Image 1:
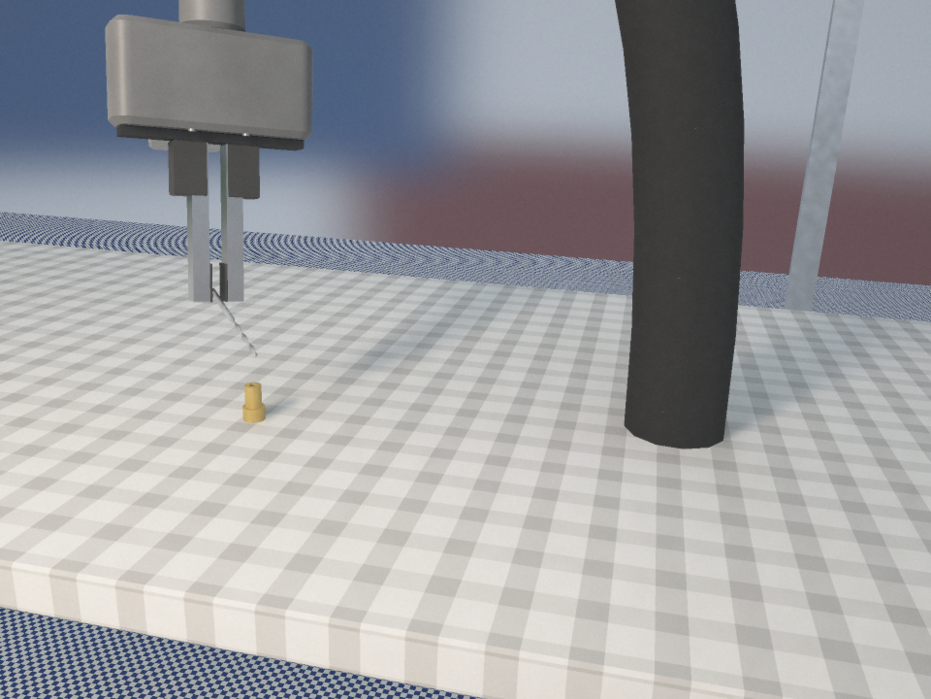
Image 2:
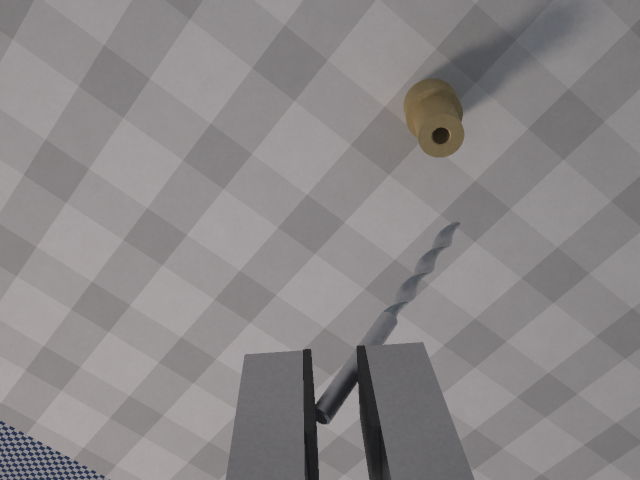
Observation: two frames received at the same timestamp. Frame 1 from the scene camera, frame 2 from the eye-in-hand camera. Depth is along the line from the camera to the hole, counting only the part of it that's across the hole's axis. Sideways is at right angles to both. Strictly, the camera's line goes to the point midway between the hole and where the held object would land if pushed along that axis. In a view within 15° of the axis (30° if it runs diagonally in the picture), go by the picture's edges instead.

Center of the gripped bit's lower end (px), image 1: (256, 355)
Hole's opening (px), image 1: (252, 385)
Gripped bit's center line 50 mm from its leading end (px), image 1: (220, 303)
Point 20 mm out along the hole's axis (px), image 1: (251, 359)
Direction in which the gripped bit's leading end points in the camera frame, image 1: [0.32, 0.71, 0.63]
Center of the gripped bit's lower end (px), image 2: (453, 225)
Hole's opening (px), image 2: (441, 136)
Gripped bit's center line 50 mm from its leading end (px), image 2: (351, 371)
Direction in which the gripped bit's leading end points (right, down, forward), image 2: [0.52, -0.57, 0.64]
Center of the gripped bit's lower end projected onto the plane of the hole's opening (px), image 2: (440, 180)
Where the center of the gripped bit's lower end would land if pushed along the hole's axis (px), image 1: (257, 390)

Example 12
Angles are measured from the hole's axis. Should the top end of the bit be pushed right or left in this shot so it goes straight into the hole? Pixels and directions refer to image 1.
Right.

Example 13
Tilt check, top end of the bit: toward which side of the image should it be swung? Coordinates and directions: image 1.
Right

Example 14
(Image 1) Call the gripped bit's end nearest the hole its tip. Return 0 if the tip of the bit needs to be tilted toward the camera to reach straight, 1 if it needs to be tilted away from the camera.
0

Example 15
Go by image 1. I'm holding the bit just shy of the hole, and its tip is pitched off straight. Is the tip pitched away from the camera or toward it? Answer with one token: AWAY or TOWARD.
AWAY

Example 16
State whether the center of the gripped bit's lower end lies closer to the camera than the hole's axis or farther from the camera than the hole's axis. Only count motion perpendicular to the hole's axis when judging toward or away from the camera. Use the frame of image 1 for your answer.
Closer

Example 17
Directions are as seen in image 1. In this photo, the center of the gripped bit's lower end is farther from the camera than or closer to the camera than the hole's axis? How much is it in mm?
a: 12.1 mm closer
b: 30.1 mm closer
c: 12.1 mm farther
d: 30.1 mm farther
a

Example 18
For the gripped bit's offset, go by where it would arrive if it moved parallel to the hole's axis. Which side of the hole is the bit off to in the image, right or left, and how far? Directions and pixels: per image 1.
Right, 3.4 mm

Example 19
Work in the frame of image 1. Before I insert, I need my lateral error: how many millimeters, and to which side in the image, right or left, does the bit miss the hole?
3.4 mm, right
